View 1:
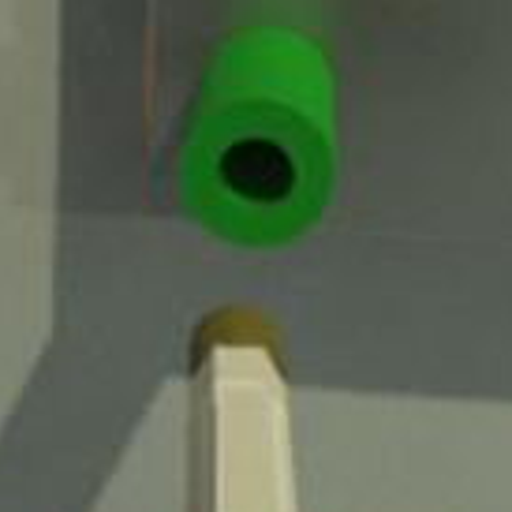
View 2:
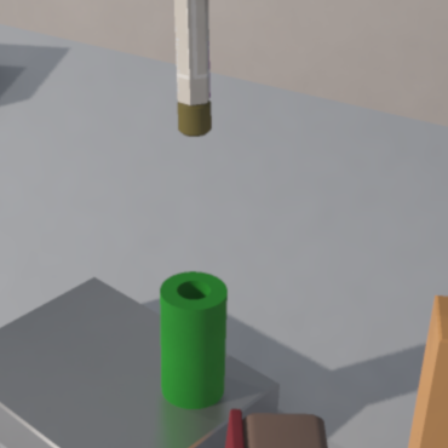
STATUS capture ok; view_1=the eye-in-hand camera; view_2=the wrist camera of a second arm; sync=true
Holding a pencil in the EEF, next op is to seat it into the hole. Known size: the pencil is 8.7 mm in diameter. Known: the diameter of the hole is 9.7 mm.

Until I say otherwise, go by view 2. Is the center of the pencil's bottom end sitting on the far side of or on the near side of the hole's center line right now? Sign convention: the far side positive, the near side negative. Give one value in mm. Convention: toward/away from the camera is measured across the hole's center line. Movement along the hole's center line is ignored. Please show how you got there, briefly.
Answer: View 2: leading end at (195, 132), hole at (193, 290)
View 1: leading end at (235, 341), hole at (255, 174)
Let g be the gap along the axis, d the offset away from view 2's camera, and s the offset to the right in view 2
s ≈ 0.0 mm
In view 2 it looks 41.0 mm out along the axis: 0.82 g + 0.57 d = 41.0
In view 1 it looks 0.0 mm across the axis (right is positive): 0.71 d - 0.7 s = 0.0
Solving: g = 50.0 mm, d = 0.0 mm
Answer: 0.0

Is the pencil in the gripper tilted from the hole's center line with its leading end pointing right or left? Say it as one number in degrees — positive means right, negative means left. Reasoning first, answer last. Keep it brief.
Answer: Leading end at (195, 132)
30 mm back along its center line: (191, 17)
If it were straight, that would be at (196, 19)
The difference has a component of 4.2 px left
At about 4.11 px/mm, that's 4.2 / 4.11 = 1.0 mm
Its back end leans asin(1.0 / 30) = 2° that way, so its leading end points right
Answer: +2

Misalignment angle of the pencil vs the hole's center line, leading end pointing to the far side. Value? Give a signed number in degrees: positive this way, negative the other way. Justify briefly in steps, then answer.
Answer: If it were straight, the pencil would be seen about 65° from end-on
It's seen about 69° from end-on
Its back end leans 69 - 65 = 4° to the far side, so its leading end points to the near side
Answer: -4
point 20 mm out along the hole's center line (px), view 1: (248, 231)
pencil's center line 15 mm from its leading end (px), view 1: (238, 417)
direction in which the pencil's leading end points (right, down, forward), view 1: [-0.06, -0.40, 0.92]
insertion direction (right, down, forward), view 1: [0.00, -0.37, 0.93]
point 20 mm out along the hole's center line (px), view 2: (194, 230)
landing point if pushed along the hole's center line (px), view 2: (193, 290)
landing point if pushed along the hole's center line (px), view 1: (256, 175)
